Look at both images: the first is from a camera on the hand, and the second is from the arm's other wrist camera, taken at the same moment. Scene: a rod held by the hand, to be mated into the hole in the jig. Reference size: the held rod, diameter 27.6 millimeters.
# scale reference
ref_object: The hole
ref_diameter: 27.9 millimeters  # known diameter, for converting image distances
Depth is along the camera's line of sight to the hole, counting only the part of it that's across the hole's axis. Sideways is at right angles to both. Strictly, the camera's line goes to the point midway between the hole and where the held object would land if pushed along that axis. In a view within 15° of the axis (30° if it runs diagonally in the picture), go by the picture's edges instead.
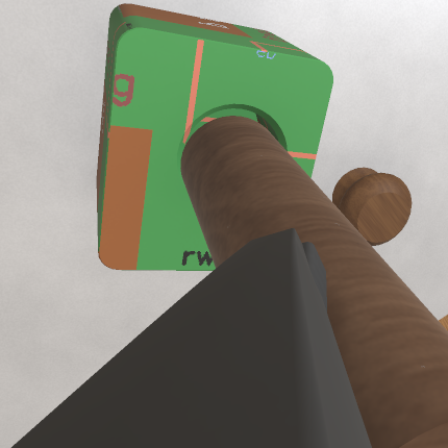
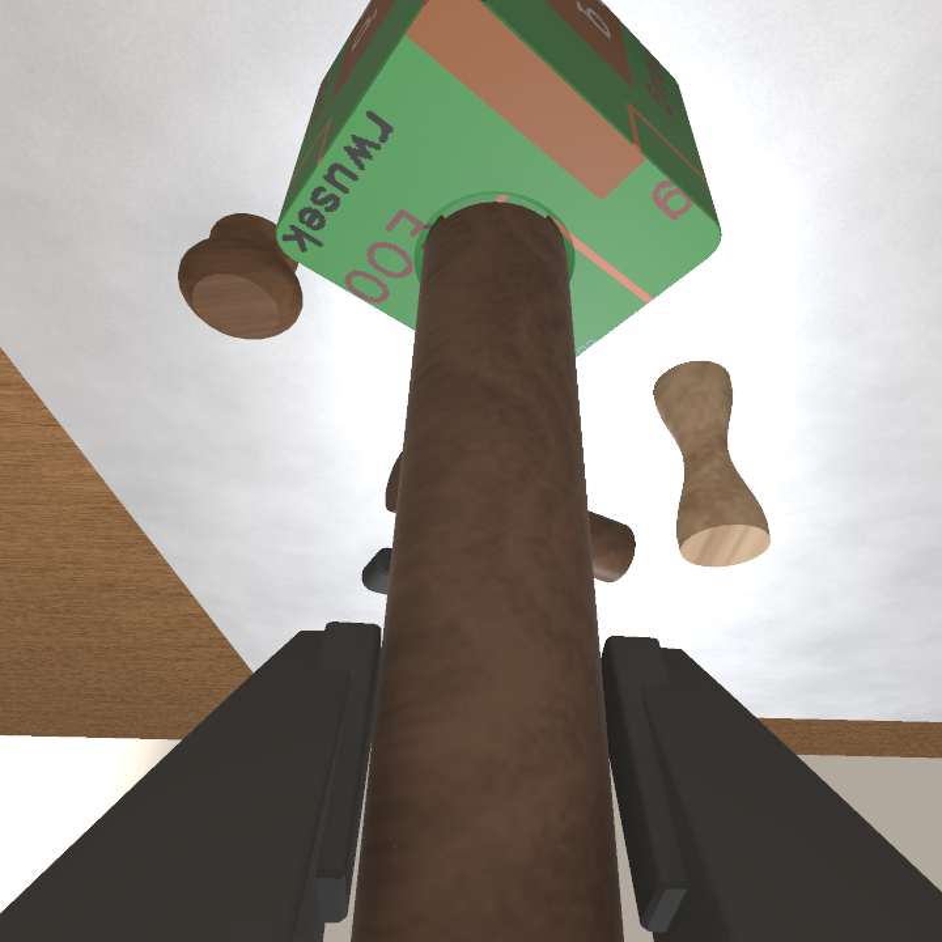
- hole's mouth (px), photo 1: [234, 158]
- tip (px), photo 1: [231, 164]
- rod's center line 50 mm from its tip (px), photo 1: [285, 253]
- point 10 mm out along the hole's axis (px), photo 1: [242, 171]
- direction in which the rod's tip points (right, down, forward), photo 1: [-0.35, -0.42, 0.84]
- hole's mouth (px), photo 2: [494, 264]
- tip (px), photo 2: [494, 266]
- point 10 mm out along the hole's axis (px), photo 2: [493, 299]
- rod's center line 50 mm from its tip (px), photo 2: [492, 481]
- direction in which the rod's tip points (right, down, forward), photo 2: [0.02, -0.82, 0.57]
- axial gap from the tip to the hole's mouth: 2.5 mm
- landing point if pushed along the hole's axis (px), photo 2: [495, 258]
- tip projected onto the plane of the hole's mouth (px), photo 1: [229, 161]
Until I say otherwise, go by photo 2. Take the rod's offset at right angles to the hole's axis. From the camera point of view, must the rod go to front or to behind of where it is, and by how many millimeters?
To behind, 1.4 mm
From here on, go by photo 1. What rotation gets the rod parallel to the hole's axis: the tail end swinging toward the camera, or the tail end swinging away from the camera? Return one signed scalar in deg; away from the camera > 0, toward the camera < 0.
0
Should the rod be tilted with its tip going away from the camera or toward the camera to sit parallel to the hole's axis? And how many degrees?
0°
